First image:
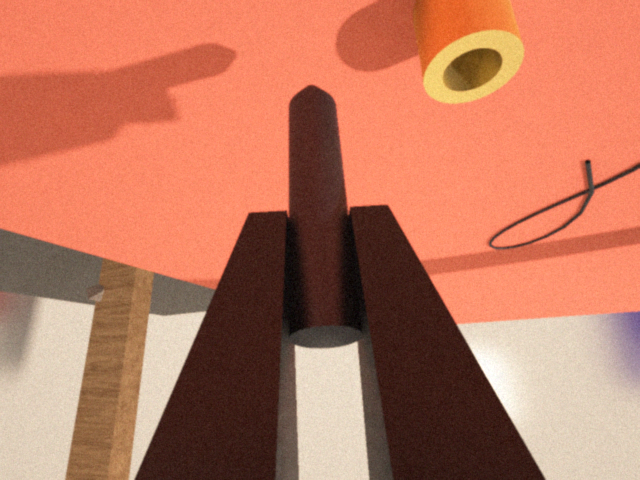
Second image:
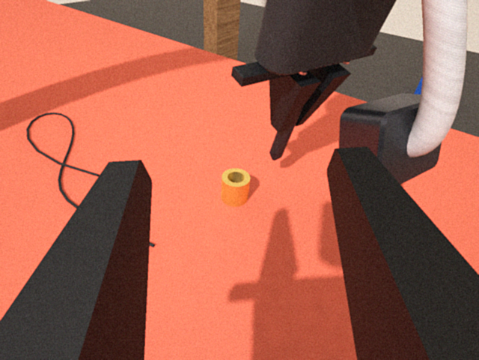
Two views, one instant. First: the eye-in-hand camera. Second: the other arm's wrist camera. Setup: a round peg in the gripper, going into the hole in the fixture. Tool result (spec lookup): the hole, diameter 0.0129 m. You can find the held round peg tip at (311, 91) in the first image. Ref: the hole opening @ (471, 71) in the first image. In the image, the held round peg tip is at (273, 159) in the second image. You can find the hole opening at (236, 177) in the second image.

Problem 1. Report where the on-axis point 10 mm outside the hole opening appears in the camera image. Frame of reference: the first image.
(479, 106)
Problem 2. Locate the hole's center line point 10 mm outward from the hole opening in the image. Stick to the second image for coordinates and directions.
(236, 166)
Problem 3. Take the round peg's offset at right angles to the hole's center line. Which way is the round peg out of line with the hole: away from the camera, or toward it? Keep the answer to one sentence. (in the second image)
It is out of line away from the camera.
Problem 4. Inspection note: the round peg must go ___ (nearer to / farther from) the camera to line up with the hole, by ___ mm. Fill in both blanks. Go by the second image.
Nearer to, 25 mm
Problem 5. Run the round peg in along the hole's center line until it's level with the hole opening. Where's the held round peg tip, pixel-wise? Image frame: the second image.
(273, 161)
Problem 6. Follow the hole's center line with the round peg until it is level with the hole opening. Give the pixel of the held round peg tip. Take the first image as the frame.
(311, 81)
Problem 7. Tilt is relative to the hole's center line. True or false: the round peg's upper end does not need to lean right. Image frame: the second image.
true
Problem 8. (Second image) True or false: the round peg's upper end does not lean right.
false
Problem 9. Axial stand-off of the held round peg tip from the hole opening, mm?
3 mm
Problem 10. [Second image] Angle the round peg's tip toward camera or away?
toward
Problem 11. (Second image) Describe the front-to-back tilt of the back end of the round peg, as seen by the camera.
Leaning toward the camera
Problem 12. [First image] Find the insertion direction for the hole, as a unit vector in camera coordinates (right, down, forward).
[-0.04, -0.94, 0.33]
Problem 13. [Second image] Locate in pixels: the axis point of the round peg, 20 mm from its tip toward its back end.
(280, 141)
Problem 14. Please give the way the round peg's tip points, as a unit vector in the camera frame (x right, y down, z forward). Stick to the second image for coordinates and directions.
[-0.17, 0.60, 0.78]
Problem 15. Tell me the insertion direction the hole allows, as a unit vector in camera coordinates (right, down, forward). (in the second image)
[-0.06, 0.76, 0.65]
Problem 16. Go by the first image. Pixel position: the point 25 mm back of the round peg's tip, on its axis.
(316, 172)
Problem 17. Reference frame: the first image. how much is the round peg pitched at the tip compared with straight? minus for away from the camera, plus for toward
-12°
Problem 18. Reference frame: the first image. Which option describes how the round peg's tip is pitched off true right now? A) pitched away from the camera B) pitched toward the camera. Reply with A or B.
A
